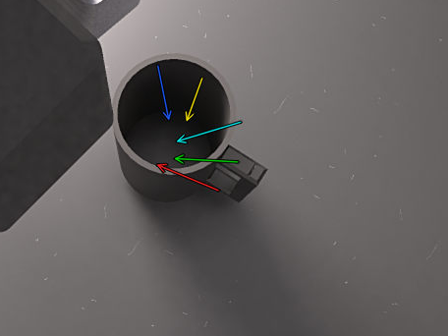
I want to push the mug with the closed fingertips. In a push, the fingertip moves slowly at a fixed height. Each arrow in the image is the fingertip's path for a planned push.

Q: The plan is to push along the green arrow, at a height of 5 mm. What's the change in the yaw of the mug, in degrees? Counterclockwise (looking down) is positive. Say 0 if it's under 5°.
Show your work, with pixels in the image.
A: The push goes from [237, 161] to [175, 158].
In the image, it goes mostly left.
The center of mass is at [177, 144]. Projected to the push's height, it's at [174, 158].
The push's line passes through the center of mass.
Pushing left, through the center of mass, slides it with almost no turn.
Answer: 0
